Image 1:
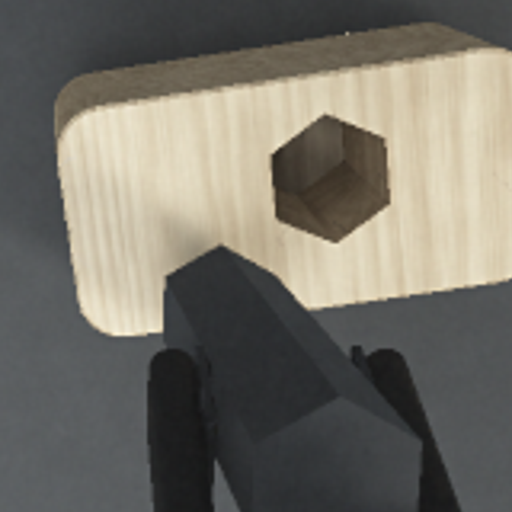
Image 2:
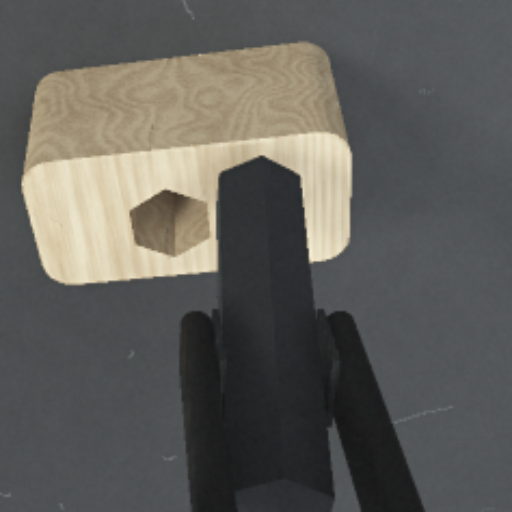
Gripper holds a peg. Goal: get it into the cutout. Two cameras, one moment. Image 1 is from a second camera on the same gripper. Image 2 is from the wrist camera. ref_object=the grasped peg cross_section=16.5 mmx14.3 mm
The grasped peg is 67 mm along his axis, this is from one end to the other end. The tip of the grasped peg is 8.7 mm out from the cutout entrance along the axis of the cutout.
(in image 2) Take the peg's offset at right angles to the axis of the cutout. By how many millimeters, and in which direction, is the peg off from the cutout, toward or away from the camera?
12.9 mm toward the camera
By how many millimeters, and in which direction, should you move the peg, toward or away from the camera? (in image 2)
12.9 mm away from the camera
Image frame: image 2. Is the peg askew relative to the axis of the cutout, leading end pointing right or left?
Right
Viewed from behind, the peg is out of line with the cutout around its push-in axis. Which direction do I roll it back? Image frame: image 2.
Counterclockwise
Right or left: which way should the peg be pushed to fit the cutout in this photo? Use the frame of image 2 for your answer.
It should be pushed to the left.
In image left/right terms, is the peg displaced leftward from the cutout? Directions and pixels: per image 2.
No
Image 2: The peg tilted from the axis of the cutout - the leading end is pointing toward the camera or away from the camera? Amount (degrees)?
3 degrees toward
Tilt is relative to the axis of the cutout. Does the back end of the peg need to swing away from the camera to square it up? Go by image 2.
No
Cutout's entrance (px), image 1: (330, 179)
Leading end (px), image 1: (219, 307)
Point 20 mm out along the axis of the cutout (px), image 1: (362, 213)
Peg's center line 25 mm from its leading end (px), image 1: (252, 359)
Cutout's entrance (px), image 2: (170, 224)
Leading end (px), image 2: (257, 191)
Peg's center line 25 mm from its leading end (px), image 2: (263, 291)
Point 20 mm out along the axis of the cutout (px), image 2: (171, 294)
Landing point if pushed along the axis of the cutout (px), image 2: (254, 163)
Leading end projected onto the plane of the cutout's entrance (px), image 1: (211, 289)
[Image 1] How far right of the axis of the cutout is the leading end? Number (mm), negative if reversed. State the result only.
-15.0
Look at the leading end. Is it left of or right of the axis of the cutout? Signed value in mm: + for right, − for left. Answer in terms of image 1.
-15.0
